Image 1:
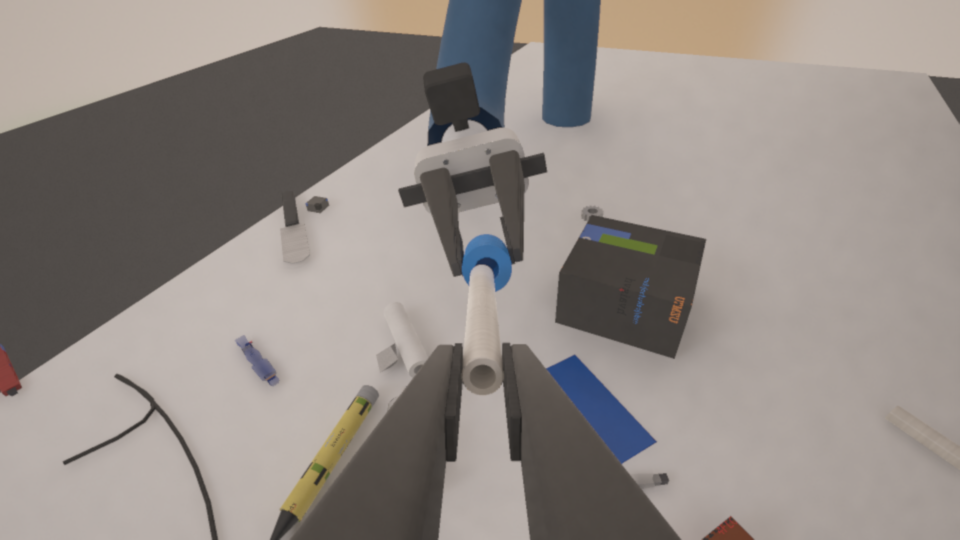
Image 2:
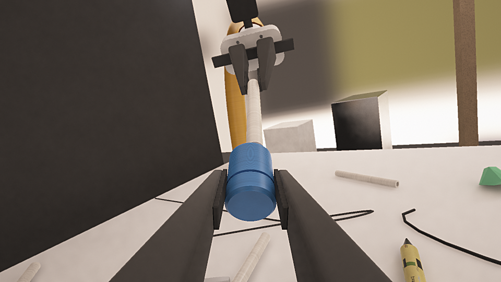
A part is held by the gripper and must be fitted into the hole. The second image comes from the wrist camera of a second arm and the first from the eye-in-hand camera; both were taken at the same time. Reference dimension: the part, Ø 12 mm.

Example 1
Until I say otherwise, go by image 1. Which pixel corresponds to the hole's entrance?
[487, 269]
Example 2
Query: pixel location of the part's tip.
[481, 276]
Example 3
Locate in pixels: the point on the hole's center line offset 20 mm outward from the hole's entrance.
[487, 278]
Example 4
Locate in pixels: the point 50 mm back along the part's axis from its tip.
[482, 306]
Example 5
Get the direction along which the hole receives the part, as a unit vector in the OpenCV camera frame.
[0.00, -0.23, 0.97]
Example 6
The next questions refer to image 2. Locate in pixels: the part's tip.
[254, 148]
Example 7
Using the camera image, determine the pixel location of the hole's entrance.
[250, 159]
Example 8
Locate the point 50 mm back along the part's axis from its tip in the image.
[253, 113]
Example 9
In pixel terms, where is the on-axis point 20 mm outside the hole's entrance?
[250, 141]
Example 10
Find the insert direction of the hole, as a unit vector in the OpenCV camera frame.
[0.00, 0.57, -0.82]
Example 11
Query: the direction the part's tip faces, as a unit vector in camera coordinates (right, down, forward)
[0.00, 0.57, -0.82]
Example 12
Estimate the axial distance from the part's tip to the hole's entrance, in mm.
11.7 mm
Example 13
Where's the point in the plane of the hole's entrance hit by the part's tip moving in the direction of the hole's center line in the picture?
[255, 159]
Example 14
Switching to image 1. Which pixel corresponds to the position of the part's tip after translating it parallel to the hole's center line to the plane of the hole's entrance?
[481, 270]
